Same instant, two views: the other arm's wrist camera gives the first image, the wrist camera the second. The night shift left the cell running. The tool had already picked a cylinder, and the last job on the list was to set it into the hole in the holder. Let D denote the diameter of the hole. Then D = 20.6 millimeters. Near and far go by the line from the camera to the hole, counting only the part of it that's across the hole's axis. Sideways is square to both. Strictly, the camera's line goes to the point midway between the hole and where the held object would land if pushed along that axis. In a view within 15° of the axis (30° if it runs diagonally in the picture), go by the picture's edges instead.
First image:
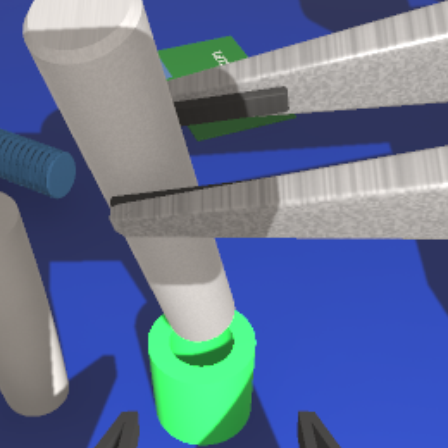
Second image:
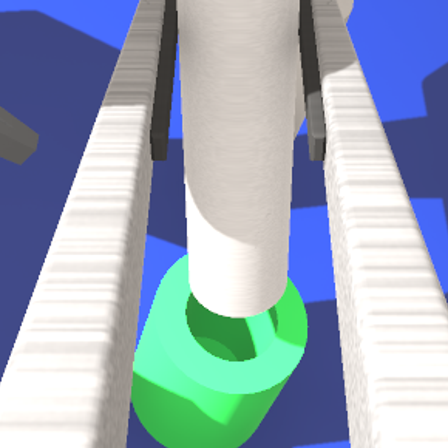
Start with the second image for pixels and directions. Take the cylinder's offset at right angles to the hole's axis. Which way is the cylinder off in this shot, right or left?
It's off to the left.
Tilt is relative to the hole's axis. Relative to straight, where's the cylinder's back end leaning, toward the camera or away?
It's leaning away from the camera.
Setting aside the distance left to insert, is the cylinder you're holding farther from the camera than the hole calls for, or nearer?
Nearer
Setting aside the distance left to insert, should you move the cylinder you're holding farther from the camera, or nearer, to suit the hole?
Farther
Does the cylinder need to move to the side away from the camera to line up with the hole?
Yes
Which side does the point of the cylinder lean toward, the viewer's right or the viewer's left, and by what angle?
The viewer's right, 16°
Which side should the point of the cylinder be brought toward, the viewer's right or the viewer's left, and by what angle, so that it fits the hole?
The viewer's left, 16°
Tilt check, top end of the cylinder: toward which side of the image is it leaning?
Left
